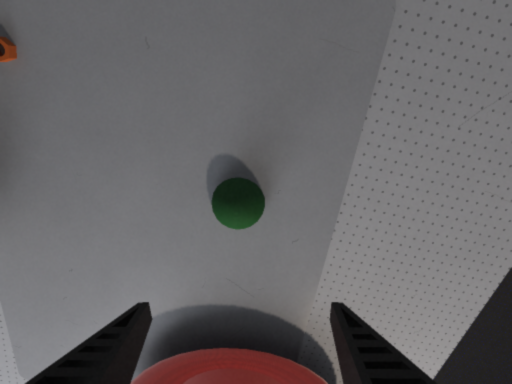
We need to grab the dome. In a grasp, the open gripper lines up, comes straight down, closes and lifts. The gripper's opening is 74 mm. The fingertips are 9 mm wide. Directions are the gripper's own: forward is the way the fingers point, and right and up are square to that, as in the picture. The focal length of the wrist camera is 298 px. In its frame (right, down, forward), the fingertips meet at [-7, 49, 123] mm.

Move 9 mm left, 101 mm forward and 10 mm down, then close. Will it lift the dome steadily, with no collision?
No
